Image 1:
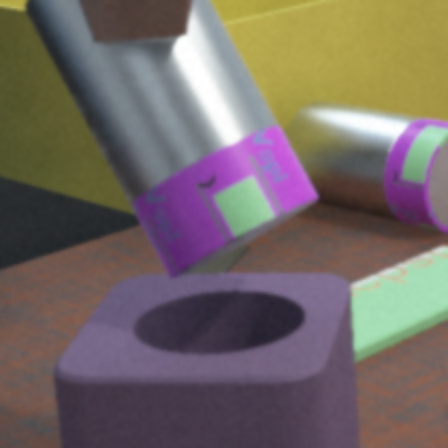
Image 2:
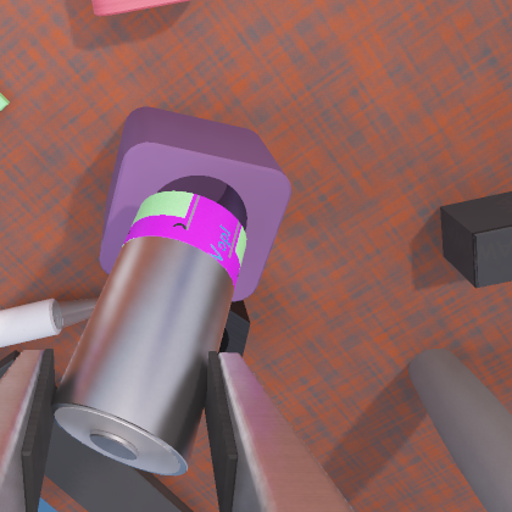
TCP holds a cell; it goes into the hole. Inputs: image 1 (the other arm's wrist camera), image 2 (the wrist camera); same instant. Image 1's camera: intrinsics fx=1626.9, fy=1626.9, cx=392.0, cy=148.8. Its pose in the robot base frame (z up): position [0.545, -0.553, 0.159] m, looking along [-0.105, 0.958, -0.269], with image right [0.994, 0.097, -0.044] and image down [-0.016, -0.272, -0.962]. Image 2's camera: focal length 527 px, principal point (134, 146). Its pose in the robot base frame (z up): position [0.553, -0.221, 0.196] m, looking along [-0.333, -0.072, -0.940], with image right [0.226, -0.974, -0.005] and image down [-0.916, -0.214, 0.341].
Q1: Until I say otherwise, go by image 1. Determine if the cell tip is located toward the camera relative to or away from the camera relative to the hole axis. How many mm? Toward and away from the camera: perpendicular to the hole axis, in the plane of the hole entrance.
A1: Away, 3.2 mm

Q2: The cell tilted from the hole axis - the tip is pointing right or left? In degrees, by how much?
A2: Right, 24°

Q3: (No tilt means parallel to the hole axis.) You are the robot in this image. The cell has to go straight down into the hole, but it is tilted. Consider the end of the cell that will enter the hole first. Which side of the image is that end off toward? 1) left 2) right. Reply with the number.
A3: 2

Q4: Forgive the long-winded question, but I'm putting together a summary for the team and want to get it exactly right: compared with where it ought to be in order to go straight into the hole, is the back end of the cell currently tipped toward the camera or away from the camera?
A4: Away

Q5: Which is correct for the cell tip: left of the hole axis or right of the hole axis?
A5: Right

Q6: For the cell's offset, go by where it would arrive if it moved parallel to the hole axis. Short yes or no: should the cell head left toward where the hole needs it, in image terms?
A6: Yes
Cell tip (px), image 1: (245, 239)
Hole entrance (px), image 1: (219, 321)
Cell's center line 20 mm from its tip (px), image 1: (197, 150)
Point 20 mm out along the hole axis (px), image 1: (212, 224)
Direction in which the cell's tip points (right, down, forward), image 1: [0.48, 0.87, -0.05]
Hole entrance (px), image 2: (195, 222)
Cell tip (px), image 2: (191, 228)
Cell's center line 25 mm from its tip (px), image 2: (165, 301)
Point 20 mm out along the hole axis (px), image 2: (202, 255)
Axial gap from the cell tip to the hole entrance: 15.4 mm
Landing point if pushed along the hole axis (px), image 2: (186, 205)
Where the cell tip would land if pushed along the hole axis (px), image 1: (250, 312)
